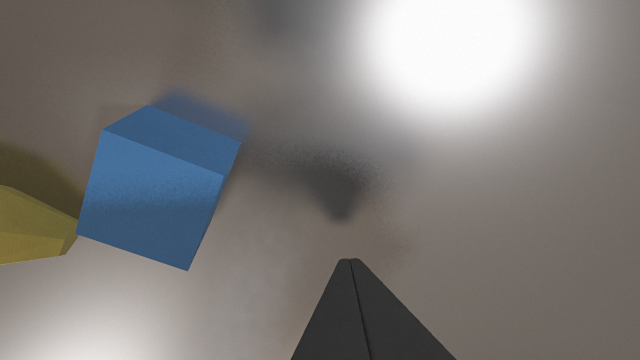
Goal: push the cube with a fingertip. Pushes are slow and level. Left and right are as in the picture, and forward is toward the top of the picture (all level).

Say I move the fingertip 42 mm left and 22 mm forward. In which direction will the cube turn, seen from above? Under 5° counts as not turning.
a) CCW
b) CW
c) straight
c
